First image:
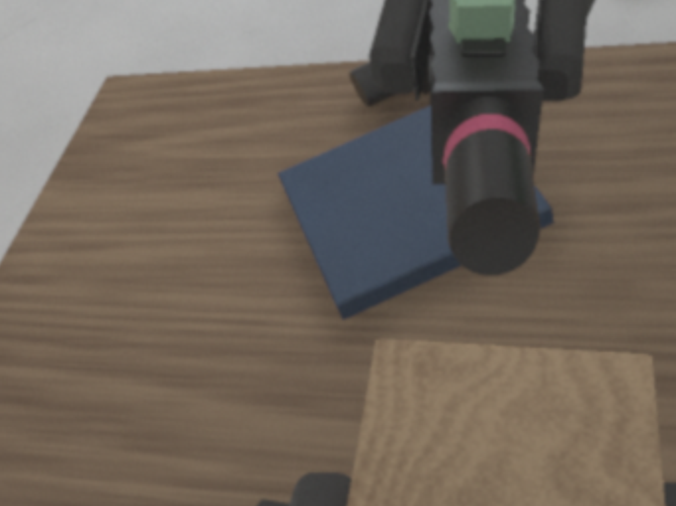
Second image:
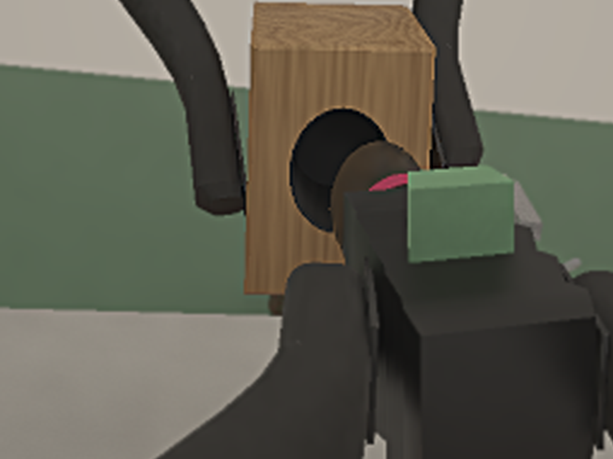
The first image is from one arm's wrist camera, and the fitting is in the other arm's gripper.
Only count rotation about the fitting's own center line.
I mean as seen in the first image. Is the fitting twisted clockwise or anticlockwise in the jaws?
clockwise
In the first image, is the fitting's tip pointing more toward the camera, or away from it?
toward
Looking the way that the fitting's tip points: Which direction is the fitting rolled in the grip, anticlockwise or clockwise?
anticlockwise
